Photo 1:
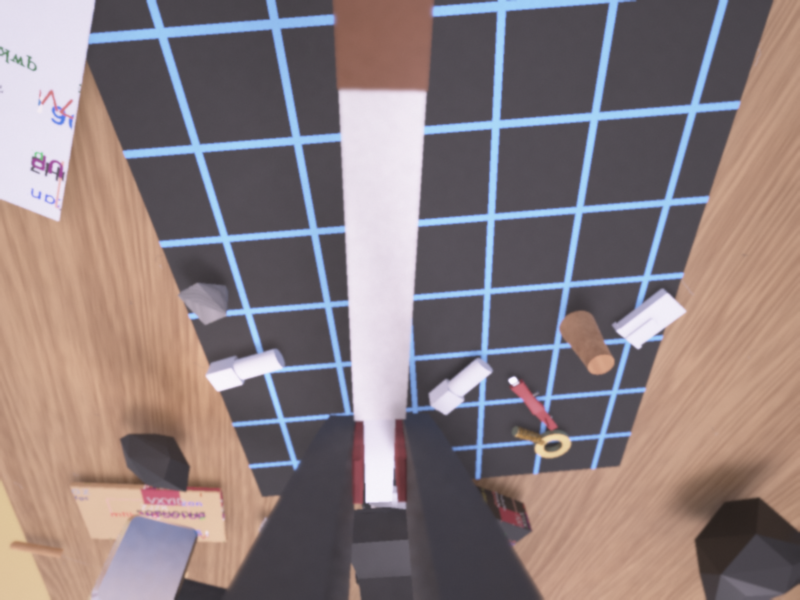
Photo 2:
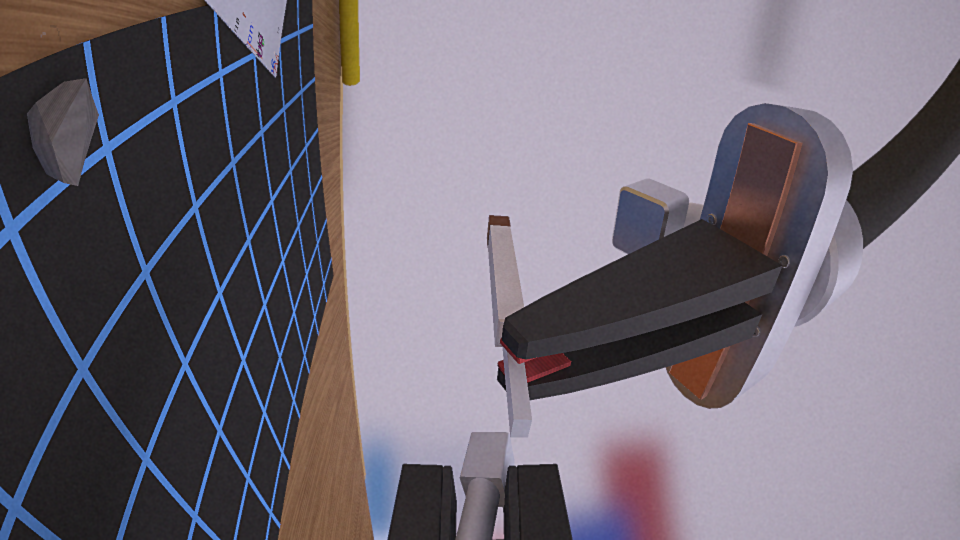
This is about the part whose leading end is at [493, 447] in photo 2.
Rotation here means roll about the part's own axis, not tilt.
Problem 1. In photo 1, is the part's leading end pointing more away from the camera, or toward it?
toward

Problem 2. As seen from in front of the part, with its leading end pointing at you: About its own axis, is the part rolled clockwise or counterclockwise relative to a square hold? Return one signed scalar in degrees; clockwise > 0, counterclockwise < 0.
+9.4

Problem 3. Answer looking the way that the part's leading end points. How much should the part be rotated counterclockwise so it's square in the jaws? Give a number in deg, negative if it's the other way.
-9.4

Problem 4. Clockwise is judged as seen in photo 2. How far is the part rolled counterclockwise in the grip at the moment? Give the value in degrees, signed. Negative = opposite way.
+9.4

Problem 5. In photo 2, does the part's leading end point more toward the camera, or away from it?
away
